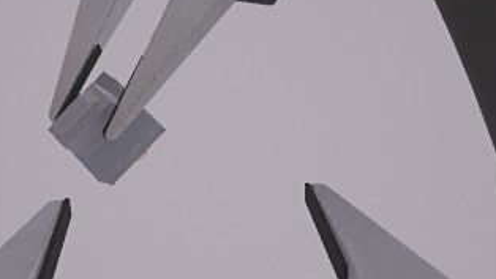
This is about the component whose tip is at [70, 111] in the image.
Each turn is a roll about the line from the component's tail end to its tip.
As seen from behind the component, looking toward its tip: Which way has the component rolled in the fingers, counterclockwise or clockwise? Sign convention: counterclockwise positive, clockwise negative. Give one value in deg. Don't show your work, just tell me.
28

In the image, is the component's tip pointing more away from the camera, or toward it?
toward
